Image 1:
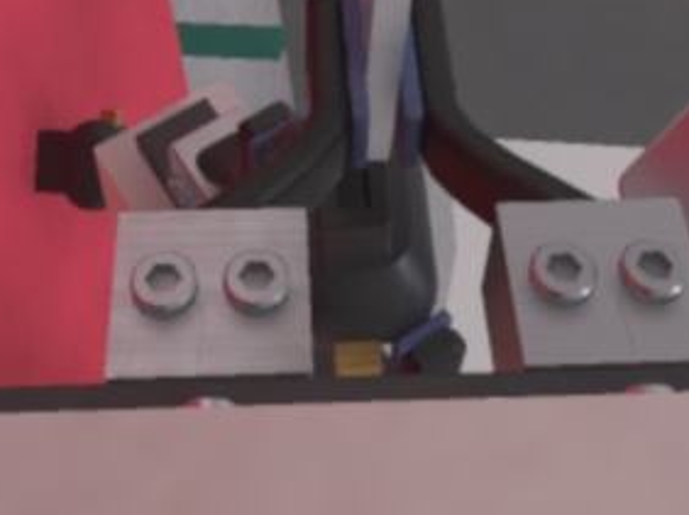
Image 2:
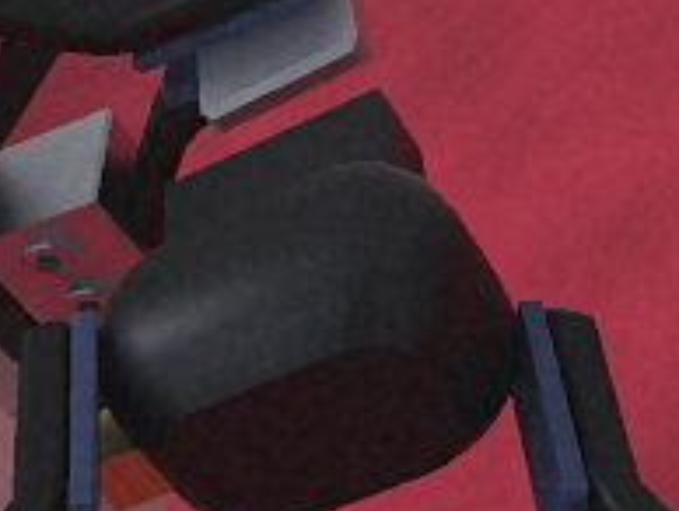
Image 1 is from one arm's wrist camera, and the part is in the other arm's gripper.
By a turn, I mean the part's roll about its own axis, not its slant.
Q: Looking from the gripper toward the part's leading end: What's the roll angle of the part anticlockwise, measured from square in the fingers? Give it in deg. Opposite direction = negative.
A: 30

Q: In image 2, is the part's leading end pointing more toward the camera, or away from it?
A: away

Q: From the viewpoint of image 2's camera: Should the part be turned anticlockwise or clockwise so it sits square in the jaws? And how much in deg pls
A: clockwise, 30°
